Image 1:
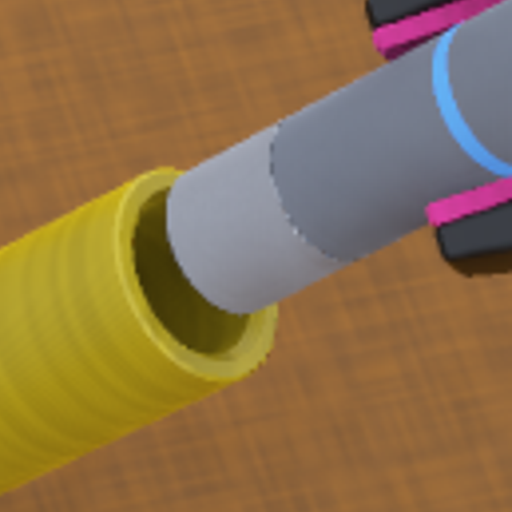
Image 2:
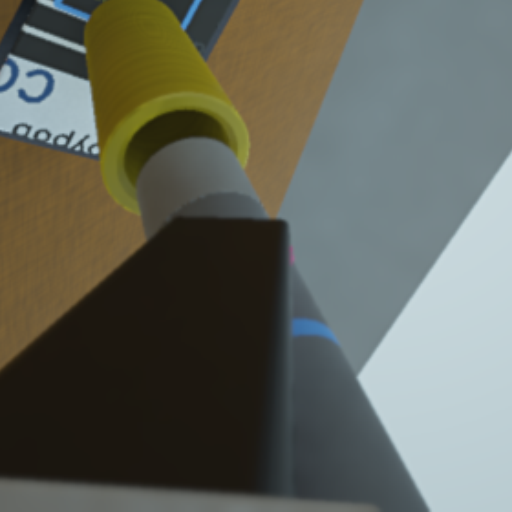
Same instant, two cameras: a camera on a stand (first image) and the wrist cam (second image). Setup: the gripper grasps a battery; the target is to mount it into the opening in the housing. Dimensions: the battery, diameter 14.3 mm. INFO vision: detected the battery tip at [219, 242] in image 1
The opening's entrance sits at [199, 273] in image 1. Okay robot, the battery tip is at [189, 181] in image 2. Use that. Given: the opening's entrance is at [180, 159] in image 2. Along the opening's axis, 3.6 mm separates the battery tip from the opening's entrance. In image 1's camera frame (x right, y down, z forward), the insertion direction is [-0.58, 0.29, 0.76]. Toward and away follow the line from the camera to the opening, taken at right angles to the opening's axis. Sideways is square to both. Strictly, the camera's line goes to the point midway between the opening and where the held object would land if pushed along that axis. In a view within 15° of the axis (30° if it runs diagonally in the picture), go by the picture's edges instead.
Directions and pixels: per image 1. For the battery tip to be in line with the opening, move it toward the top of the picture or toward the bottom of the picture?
down
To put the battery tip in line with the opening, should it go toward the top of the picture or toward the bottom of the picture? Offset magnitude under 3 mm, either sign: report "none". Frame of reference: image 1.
none
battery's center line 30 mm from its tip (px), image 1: [464, 114]
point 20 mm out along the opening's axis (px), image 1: [359, 193]
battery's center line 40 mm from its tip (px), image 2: [295, 458]
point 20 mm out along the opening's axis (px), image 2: [214, 247]
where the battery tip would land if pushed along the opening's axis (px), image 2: [184, 167]
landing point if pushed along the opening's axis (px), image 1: [191, 257]
